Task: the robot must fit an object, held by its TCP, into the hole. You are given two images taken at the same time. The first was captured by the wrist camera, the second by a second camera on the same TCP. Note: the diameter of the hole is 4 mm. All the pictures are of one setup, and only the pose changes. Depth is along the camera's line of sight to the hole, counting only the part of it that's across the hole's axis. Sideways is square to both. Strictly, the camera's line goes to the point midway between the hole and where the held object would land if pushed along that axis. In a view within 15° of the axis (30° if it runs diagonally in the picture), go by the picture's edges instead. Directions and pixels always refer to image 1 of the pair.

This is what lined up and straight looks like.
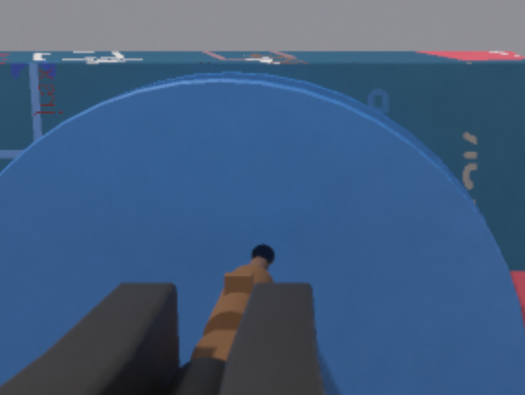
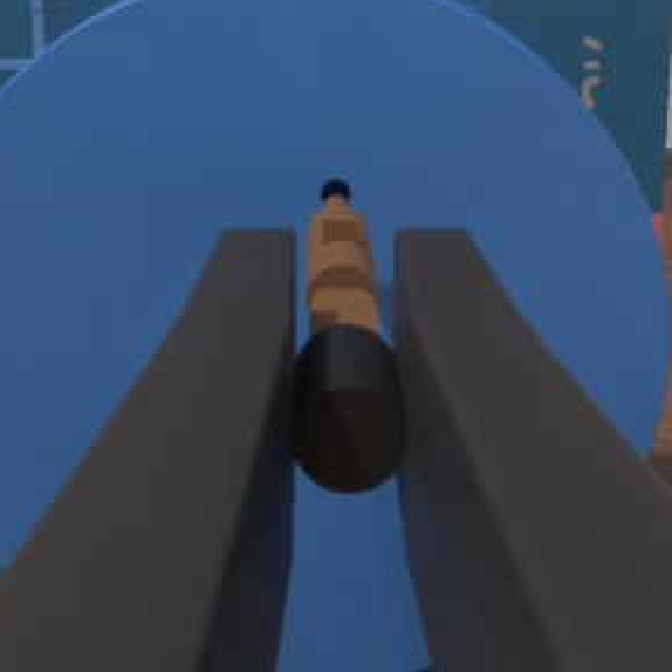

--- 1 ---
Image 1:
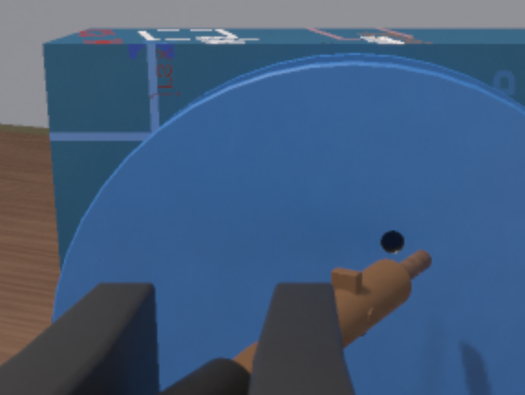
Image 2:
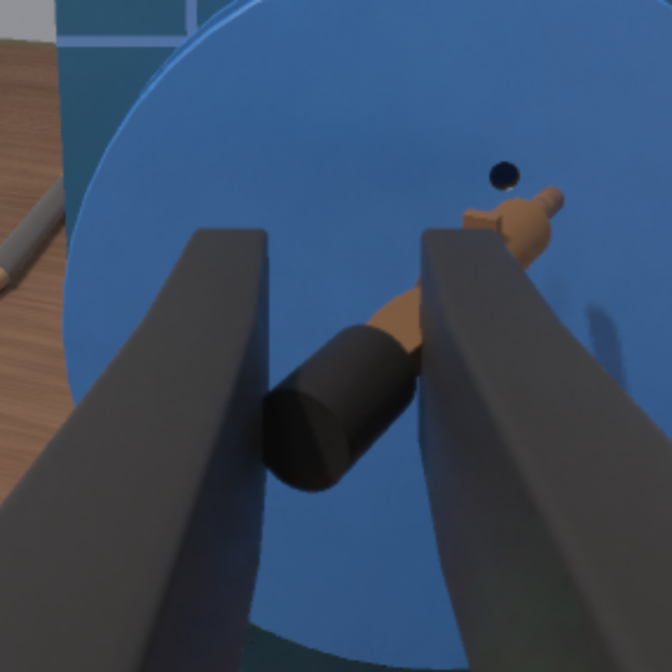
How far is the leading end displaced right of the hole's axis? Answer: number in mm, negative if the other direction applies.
5.0
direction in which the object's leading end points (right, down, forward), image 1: [0.47, -0.23, 0.85]
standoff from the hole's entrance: 10.2 mm

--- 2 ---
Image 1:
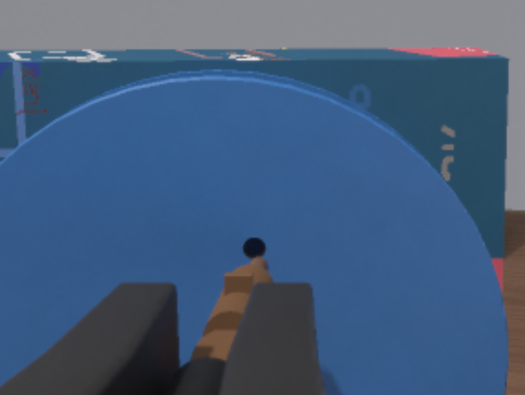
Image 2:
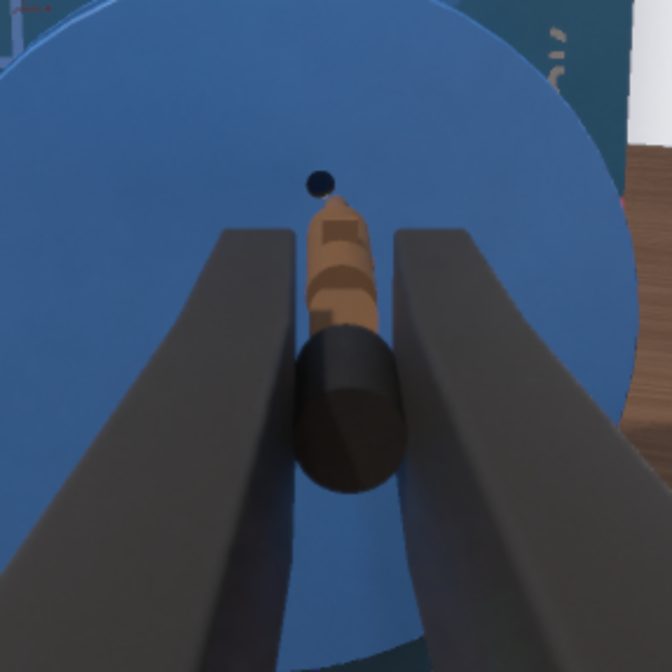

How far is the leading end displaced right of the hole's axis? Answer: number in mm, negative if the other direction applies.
1.1
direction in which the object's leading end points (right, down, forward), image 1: [0.00, -0.20, 0.98]
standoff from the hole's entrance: 12.1 mm

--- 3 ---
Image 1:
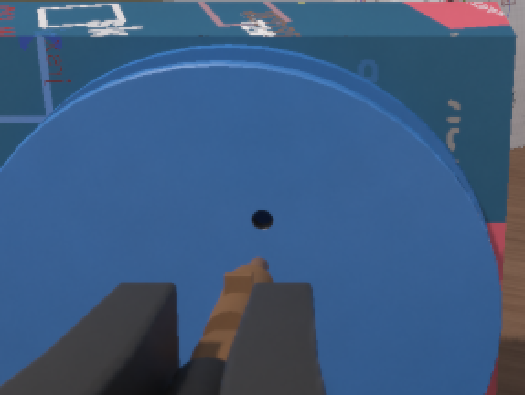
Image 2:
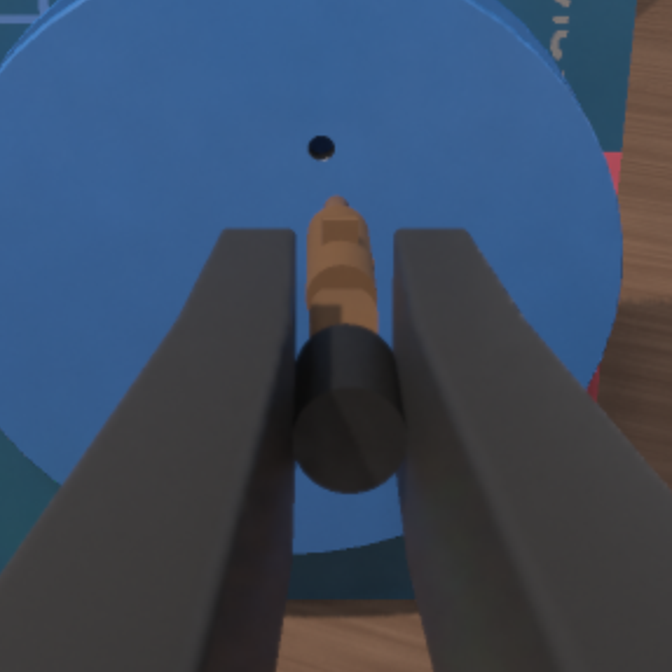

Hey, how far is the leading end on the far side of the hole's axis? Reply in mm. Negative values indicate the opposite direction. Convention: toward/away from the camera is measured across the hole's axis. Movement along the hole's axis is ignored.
-2.6

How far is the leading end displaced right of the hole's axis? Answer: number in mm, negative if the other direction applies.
1.3
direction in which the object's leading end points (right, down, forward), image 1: [0.00, -0.20, 0.98]
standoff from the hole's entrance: 25.5 mm

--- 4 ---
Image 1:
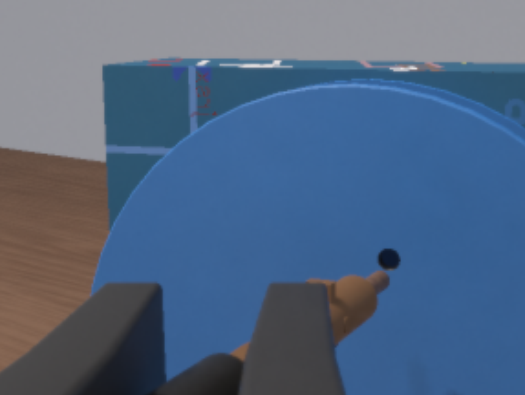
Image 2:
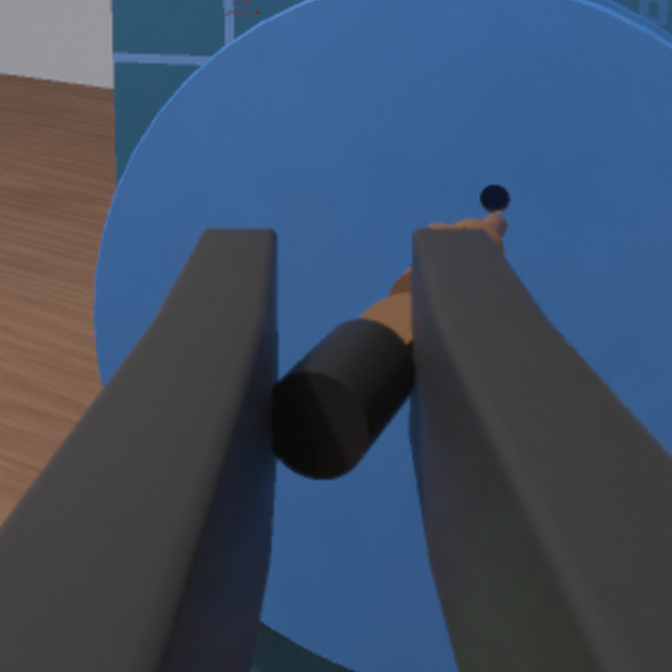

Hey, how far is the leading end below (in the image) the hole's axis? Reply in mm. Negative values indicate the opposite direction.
0.6

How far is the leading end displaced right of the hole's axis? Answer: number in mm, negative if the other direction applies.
1.3
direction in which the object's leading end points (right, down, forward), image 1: [0.35, -0.15, 0.92]
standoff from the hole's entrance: 12.2 mm

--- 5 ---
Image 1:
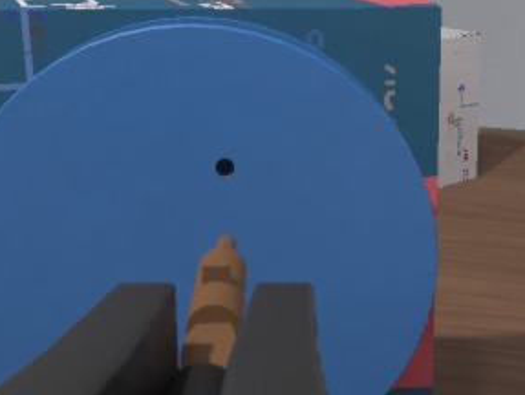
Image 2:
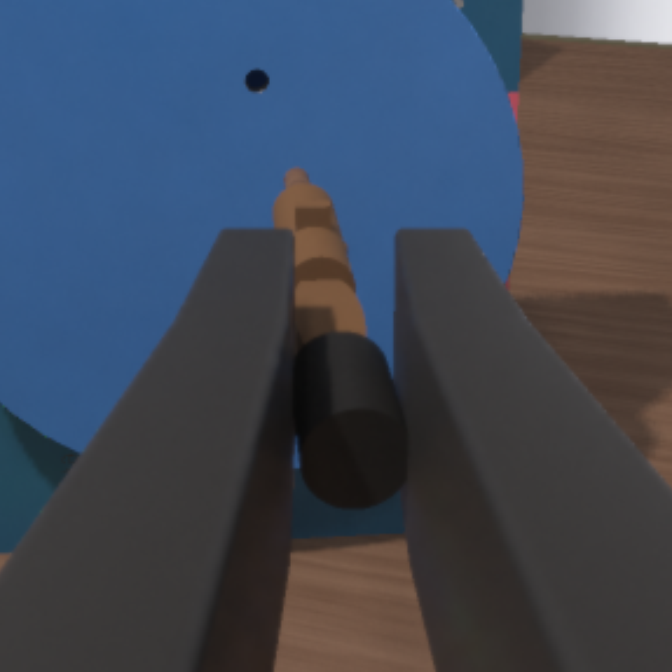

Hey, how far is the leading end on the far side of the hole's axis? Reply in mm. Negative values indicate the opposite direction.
-1.2

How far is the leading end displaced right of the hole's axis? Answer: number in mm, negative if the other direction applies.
3.0
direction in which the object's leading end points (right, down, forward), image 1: [-0.09, -0.28, 0.96]
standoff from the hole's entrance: 54.6 mm
